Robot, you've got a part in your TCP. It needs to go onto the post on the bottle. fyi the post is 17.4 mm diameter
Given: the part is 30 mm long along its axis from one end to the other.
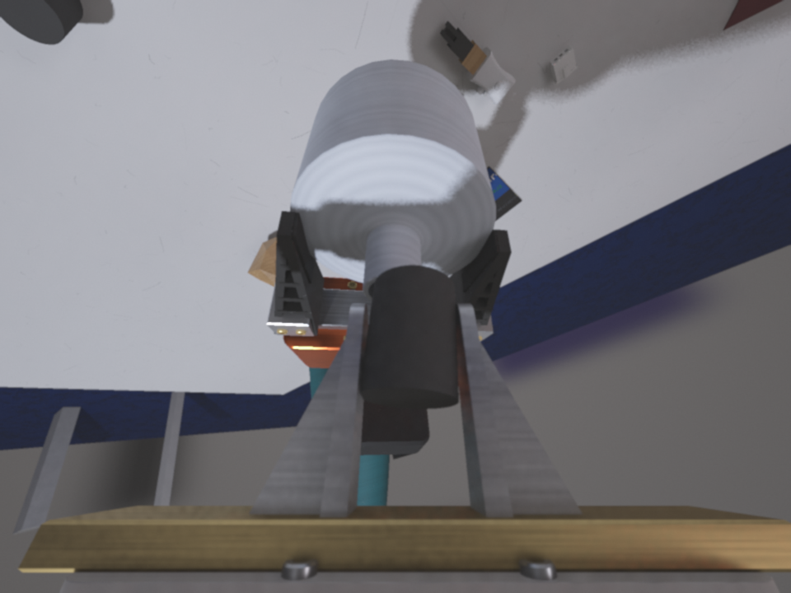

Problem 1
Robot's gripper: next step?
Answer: Swing the part's tail end 4° right, pivoting on its leading end. Shift the part 6 mm left and 3 mm to the far side. Then push it straight on.
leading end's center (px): (414, 288)
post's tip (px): (392, 292)
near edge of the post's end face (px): (391, 274)
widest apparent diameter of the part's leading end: 80 px
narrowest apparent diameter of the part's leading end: 44 px
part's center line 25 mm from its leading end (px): (409, 379)
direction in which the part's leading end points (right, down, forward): [0.07, -0.85, 0.52]
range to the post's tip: 8.1 cm
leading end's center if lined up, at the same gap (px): (392, 294)
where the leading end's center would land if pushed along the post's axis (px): (414, 286)
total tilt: 4°
